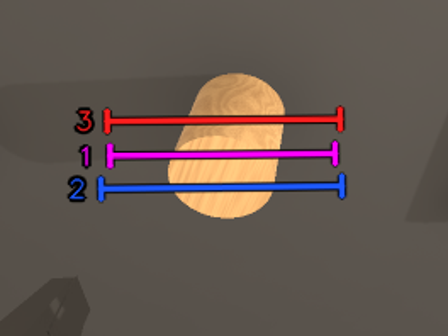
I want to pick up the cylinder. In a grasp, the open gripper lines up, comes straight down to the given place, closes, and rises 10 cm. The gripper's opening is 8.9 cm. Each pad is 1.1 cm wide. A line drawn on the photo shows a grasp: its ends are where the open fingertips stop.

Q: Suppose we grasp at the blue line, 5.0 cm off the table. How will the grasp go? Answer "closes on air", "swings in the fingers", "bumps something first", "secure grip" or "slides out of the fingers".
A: closes on air
